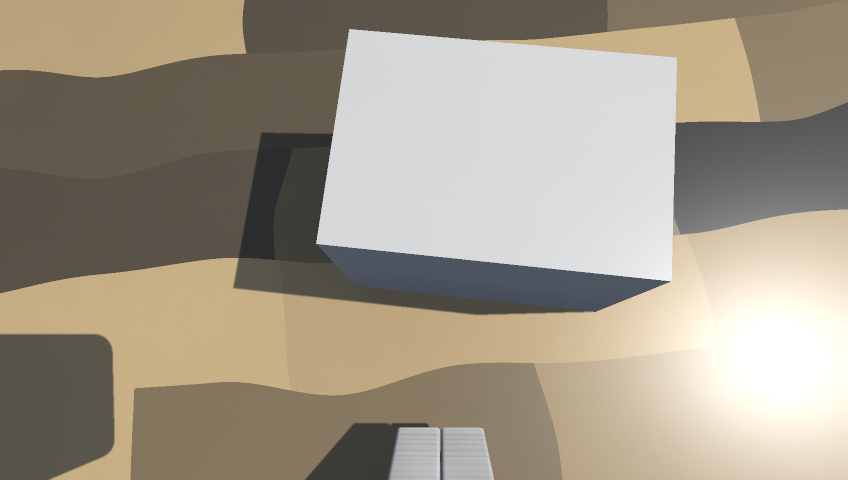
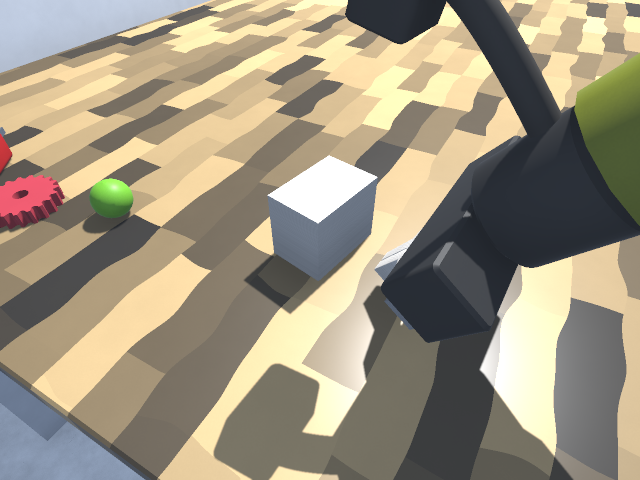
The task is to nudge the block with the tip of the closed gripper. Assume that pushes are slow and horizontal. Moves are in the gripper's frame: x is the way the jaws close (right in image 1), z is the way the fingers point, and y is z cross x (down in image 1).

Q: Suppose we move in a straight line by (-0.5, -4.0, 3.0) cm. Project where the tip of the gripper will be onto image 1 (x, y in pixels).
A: (419, 240)

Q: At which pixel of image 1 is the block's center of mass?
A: (489, 190)

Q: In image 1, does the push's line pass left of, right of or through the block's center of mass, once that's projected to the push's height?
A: Left of it

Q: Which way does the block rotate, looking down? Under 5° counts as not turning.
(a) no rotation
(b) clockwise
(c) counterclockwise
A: b
